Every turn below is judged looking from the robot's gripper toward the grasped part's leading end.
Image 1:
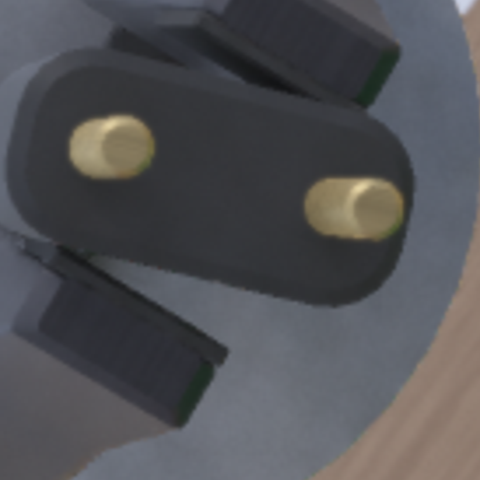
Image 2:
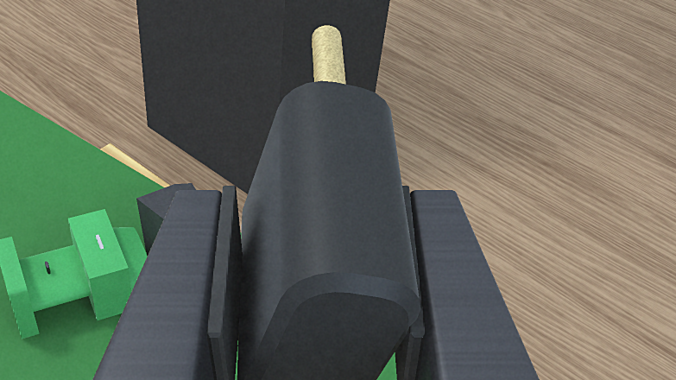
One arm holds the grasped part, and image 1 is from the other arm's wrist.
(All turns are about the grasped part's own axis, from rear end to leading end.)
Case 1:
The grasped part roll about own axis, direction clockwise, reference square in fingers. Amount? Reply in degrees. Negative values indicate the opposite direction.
17
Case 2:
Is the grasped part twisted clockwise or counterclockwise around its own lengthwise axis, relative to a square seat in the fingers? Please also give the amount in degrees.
clockwise, 17 degrees
